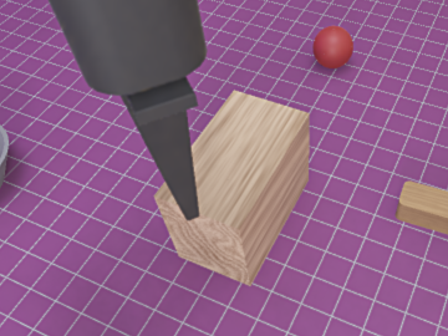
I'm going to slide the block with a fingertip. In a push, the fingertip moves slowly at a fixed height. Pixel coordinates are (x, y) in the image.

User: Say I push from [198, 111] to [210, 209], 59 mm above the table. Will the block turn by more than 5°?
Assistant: Yes
